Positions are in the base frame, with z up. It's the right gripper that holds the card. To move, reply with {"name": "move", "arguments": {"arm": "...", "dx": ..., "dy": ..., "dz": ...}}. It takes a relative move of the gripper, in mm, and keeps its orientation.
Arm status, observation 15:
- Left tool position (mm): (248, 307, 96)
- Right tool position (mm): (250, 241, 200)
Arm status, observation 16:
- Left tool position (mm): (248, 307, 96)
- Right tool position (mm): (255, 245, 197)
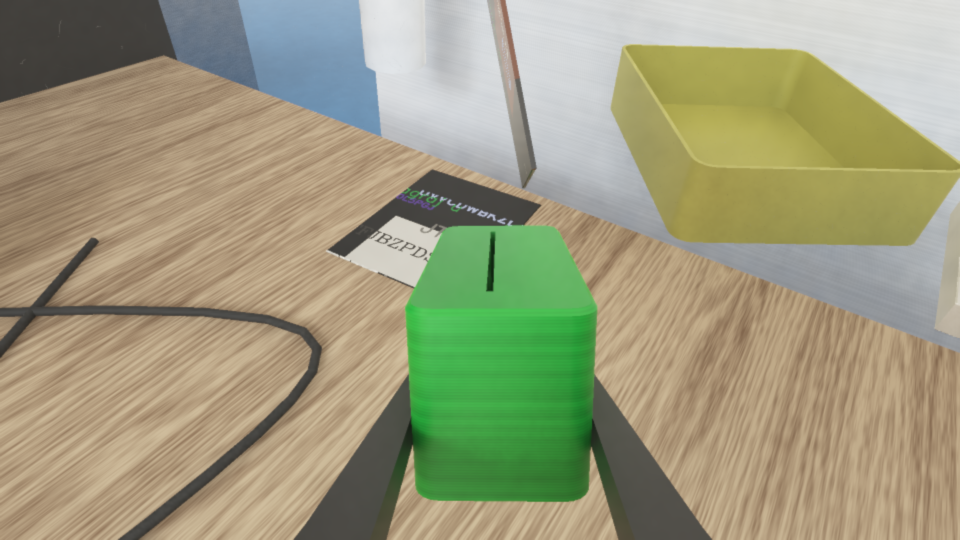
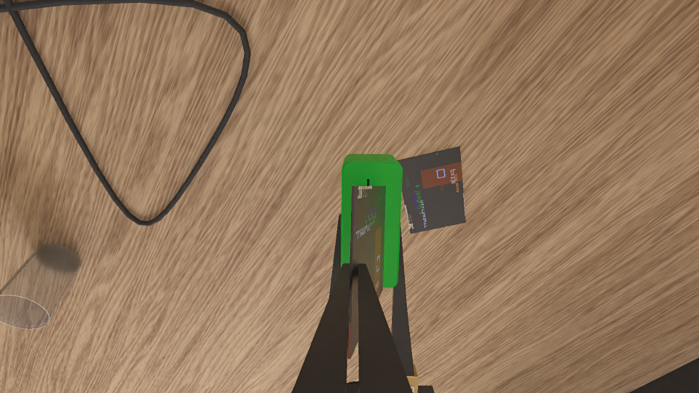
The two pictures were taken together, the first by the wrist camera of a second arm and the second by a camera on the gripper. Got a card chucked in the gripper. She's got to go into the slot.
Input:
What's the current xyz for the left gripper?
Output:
(248, 307, 96)
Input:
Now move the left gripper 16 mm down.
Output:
{"name": "move", "arguments": {"arm": "left", "dx": 0, "dy": 0, "dz": -16}}
